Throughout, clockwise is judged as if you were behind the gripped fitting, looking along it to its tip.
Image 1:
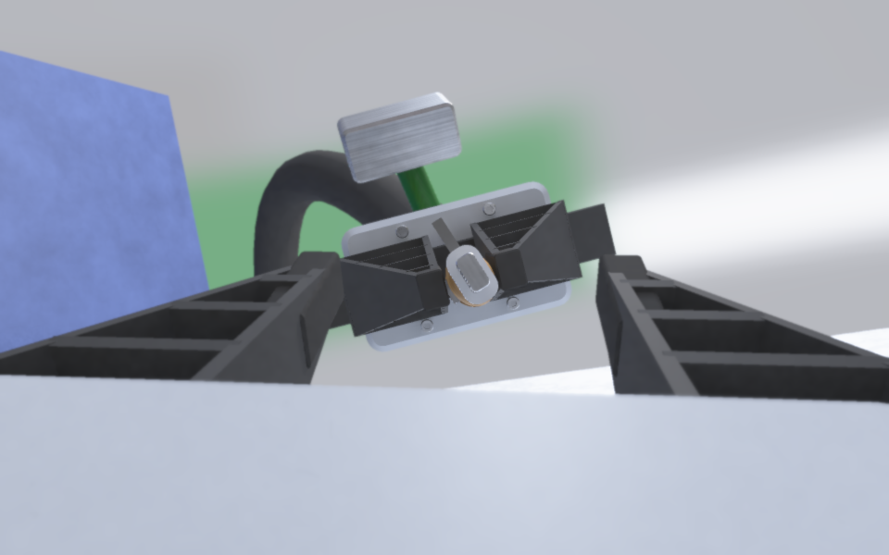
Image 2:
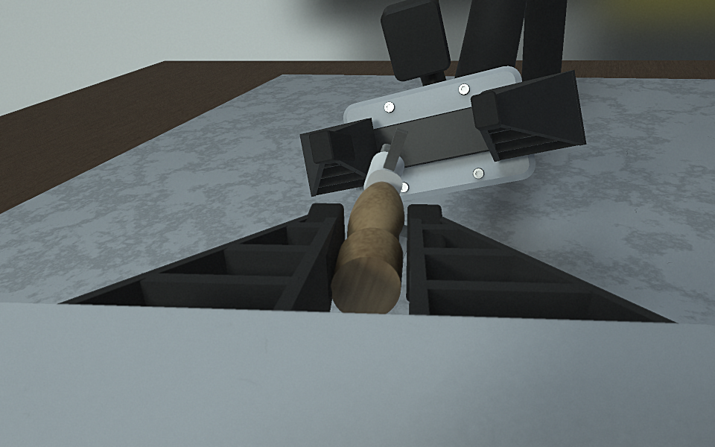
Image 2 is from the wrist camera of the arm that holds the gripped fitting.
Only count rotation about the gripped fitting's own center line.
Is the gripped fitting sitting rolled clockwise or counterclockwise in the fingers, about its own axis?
Clockwise

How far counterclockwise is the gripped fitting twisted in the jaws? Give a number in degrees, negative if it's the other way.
-18
